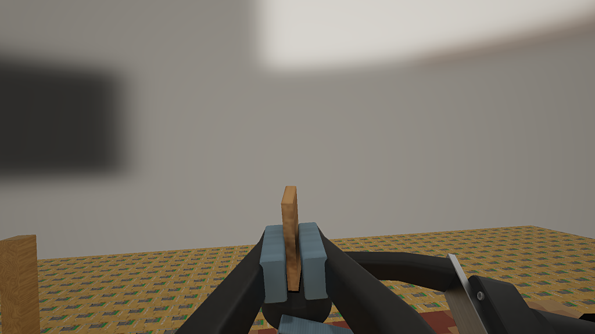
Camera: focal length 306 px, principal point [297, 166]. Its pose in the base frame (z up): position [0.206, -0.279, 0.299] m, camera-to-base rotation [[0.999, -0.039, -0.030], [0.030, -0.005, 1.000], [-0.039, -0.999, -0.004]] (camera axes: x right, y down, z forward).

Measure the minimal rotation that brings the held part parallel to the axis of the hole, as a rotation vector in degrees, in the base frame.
[0, 0, 0]

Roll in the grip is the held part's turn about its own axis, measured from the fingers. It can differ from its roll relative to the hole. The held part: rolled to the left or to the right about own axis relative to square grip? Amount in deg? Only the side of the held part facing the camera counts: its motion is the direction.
Left, 9°

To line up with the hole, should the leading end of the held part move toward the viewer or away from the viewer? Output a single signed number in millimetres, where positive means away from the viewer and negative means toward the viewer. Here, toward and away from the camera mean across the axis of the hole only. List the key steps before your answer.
Tip at [294, 280], hole at [295, 280]
Gap along the axis ≈ 0.5 mm
Pushed straight in, it lands at [295, 280]
Its miss has a component of 0.0 px away from the viewer
Scale that way ≈ 1.38 px/mm
Offset = 0.0 / 1.38 = 0.0 mm
So: 0.0

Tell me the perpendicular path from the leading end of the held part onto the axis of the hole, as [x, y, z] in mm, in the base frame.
[0.2, 0.0, 0.0]

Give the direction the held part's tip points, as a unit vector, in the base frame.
[0.00, 0.43, -0.90]

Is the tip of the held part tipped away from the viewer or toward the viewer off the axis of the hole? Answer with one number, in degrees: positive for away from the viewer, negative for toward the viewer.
0
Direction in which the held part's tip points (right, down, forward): [0.05, 0.90, 0.43]
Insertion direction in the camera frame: [0.05, 0.90, 0.43]
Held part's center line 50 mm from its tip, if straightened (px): [289, 203]
